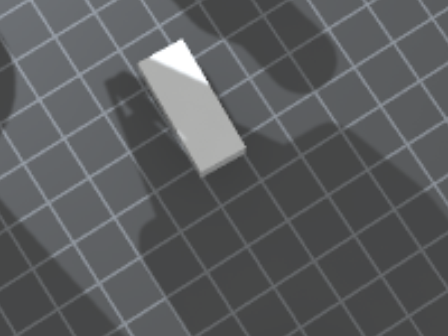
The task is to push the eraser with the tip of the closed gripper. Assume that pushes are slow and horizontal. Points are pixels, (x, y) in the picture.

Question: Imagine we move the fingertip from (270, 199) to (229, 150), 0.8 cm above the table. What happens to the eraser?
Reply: It slides along with almost no turn.
